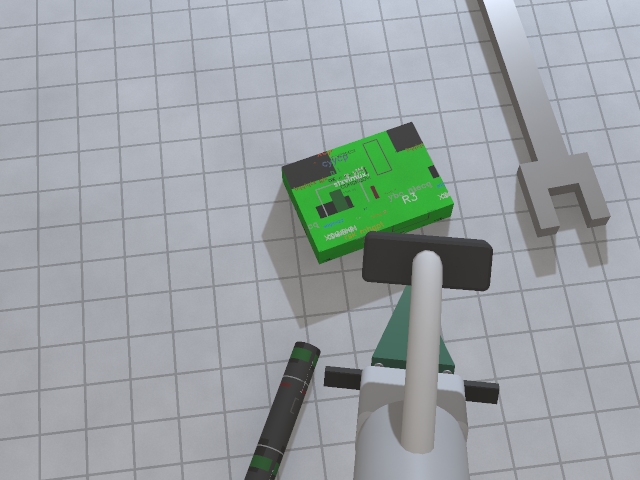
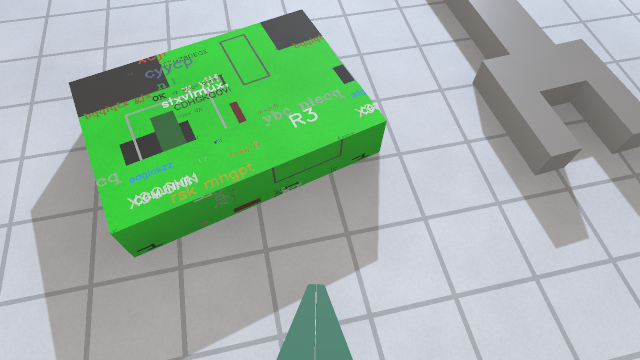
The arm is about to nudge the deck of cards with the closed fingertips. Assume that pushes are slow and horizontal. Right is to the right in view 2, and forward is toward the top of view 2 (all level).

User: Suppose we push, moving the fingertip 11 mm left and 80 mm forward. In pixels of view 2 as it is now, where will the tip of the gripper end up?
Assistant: [287, 84]

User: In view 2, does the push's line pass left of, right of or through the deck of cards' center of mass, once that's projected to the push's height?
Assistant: Right of it

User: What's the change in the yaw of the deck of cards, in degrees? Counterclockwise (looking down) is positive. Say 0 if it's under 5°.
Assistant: 38
